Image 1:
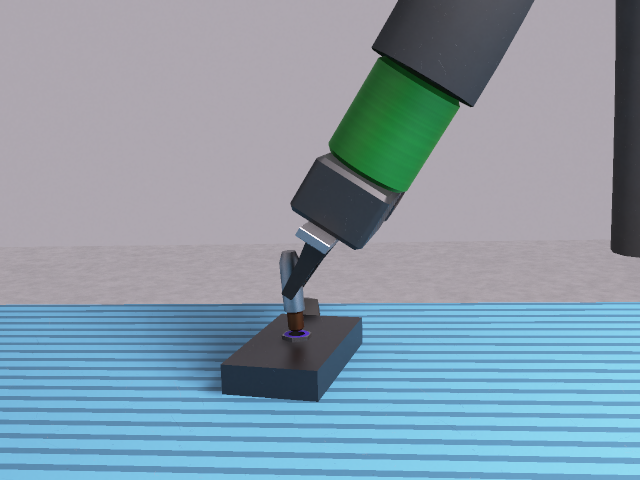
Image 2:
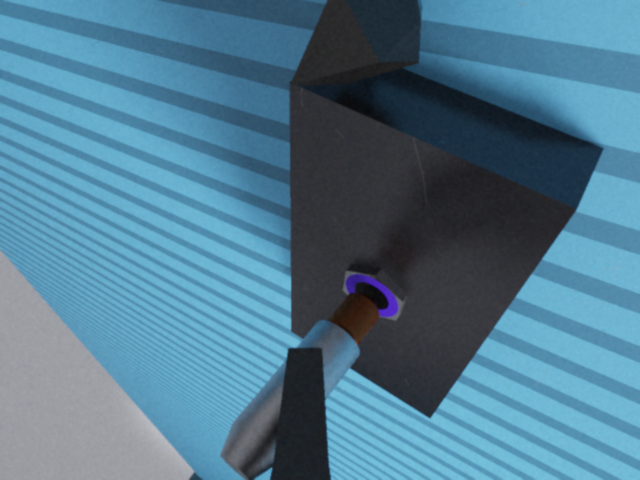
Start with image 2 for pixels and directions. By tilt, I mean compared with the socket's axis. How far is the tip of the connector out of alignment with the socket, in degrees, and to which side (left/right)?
3 degrees, right
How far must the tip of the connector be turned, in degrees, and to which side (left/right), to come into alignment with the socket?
3 degrees, left
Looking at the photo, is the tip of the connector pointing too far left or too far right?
It's pointing too far right.
